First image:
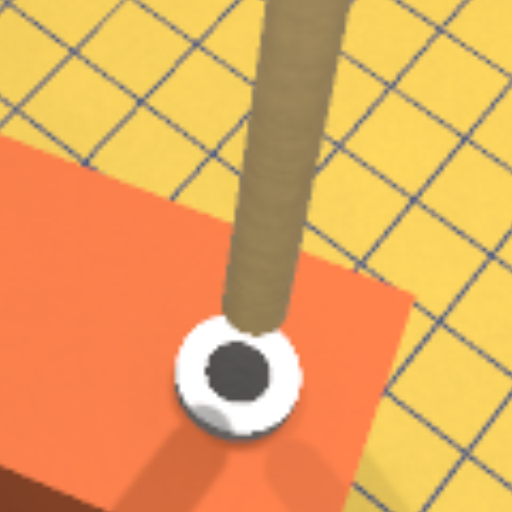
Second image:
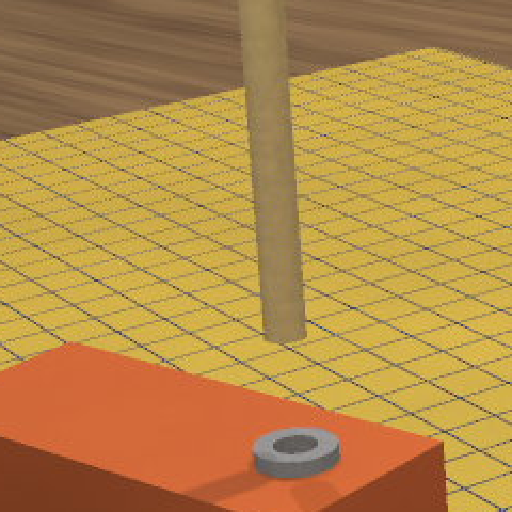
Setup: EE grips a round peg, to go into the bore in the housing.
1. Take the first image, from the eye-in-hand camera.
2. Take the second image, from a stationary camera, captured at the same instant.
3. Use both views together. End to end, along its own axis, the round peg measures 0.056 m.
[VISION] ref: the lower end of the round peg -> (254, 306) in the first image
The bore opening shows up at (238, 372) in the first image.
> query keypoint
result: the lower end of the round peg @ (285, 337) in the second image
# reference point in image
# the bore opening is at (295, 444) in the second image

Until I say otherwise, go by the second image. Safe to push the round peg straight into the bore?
Not yet. Tilt the round peg's upper end 5° nearer to the camera, pivoting on its bottom. Then guide it straight in.
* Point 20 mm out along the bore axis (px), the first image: (269, 253)
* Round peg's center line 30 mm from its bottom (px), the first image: (300, 45)
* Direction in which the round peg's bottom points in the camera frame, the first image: [0.01, 0.63, 0.78]
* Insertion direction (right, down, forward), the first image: [0.00, 0.56, 0.83]
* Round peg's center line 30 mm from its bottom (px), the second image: (263, 42)
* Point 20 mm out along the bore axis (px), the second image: (279, 260)
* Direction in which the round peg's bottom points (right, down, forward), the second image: [0.06, 0.97, 0.25]
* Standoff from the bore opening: 12 mm
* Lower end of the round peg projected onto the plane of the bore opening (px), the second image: (294, 444)
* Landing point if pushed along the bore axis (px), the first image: (237, 372)

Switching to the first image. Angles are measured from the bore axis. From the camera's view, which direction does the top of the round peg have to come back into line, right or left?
Right

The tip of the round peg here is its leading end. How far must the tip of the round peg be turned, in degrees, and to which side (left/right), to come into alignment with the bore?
2 degrees, left
